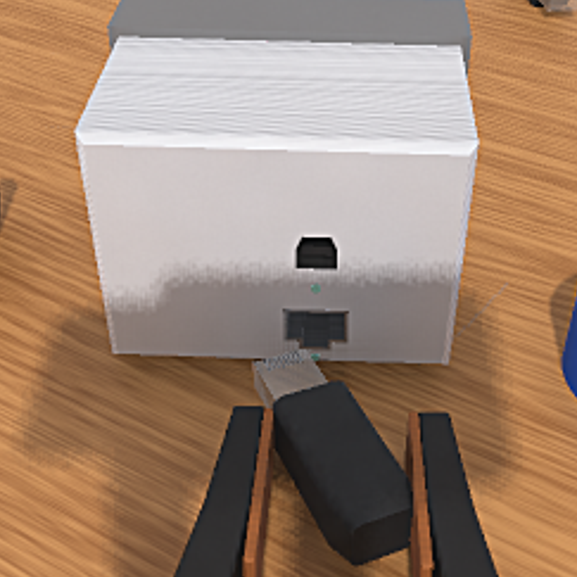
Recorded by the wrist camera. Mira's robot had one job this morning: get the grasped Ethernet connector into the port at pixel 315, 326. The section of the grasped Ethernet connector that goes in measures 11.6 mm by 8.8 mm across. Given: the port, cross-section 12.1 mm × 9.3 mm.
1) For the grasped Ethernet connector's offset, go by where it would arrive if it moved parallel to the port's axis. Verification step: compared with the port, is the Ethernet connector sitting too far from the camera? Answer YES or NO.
YES

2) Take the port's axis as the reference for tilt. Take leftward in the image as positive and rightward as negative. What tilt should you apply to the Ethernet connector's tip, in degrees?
-25.8°

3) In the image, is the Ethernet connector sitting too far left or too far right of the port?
Left

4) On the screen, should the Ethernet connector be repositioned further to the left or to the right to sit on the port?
It should be repositioned further to the right.

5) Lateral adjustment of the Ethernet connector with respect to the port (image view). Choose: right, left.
Right
